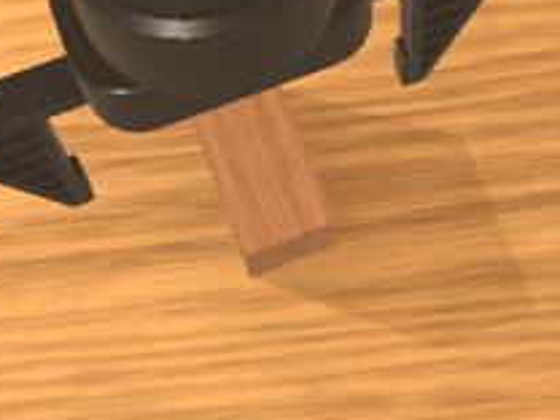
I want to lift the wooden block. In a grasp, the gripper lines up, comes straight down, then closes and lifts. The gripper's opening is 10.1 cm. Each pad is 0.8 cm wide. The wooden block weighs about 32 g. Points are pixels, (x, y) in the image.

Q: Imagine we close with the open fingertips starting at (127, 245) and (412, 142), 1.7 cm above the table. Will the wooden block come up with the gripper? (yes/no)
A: yes
